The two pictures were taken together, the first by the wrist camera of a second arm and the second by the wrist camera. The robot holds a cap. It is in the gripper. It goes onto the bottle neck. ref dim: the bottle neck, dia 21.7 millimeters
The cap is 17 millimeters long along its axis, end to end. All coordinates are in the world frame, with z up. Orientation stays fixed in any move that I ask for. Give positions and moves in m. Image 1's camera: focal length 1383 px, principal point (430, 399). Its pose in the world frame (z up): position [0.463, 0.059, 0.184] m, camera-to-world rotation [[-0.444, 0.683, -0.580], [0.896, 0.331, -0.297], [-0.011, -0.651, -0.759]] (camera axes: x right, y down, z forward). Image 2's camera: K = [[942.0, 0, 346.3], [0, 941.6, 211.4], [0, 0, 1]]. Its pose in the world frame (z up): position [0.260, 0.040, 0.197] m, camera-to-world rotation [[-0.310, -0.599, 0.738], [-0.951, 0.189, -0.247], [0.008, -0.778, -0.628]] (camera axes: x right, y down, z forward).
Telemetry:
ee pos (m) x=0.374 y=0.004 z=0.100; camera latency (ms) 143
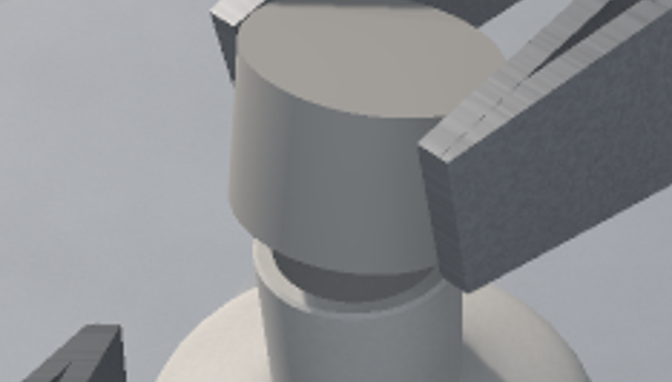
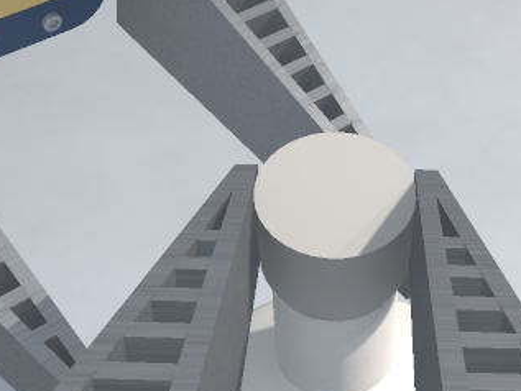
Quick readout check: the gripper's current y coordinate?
0.004

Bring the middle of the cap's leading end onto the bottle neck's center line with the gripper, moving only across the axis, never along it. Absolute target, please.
x=0.374 y=0.004 z=0.100
